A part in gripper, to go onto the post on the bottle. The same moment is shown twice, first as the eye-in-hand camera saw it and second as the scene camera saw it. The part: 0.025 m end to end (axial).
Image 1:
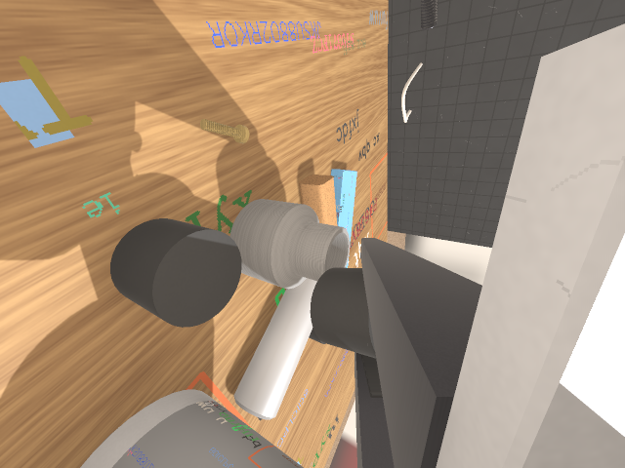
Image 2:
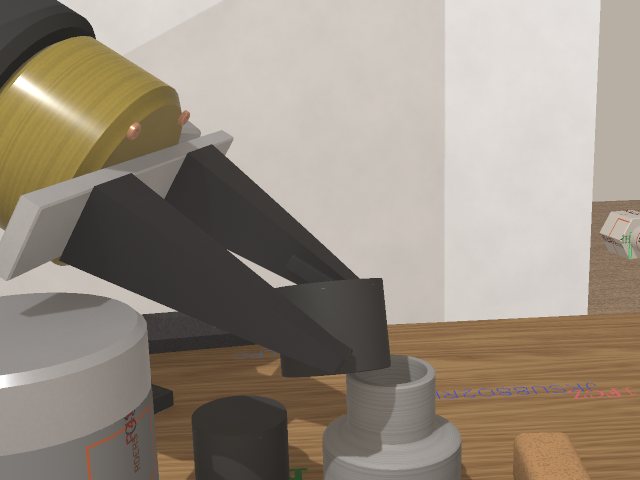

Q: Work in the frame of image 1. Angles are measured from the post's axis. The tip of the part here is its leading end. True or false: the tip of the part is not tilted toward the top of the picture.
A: True
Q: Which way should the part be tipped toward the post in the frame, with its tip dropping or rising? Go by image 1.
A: rising
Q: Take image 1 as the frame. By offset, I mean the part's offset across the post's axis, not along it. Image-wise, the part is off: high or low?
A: Low
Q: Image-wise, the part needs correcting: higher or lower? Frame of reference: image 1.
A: Higher
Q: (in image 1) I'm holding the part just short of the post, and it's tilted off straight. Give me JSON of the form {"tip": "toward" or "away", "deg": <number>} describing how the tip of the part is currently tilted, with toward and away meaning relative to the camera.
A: {"tip": "away", "deg": 16.3}
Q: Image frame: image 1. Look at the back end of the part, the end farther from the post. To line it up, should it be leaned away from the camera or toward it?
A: Away
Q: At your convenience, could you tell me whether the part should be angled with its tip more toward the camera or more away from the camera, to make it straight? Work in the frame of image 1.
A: Toward
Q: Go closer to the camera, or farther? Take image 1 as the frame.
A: Farther.
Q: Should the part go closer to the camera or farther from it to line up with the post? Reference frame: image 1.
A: Farther
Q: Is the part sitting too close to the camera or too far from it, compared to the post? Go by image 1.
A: Too close
